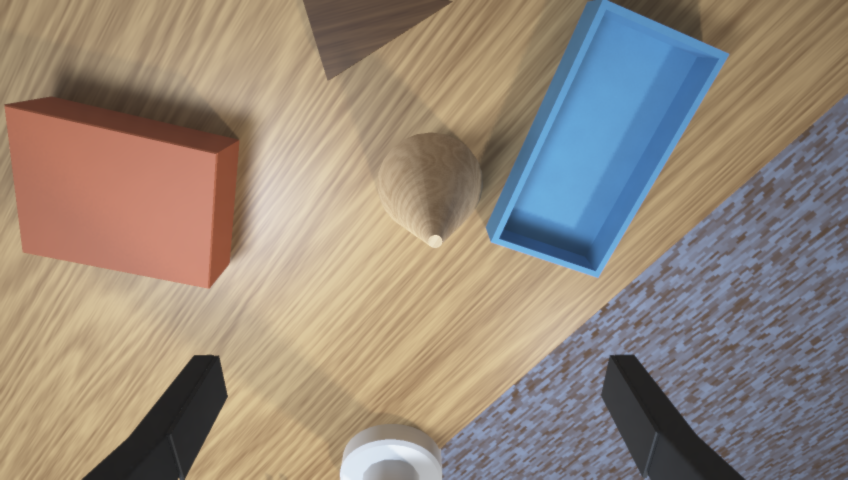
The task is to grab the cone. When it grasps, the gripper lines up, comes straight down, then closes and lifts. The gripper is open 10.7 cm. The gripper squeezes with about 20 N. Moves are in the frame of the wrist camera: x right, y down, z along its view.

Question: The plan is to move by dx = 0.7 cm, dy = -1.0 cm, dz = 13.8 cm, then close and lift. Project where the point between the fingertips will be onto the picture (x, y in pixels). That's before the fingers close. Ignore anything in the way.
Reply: [431, 287]

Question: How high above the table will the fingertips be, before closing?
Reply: 6.8 cm

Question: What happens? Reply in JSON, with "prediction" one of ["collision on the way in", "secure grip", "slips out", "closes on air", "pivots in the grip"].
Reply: {"prediction": "closes on air"}

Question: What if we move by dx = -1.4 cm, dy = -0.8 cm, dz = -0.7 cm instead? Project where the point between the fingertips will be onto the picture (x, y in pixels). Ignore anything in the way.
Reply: [362, 354]

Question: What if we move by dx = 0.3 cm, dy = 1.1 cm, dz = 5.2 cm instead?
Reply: [425, 364]

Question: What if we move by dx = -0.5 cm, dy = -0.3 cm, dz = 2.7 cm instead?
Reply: [403, 343]

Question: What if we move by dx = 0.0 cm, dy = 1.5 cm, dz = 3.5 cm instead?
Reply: [417, 389]
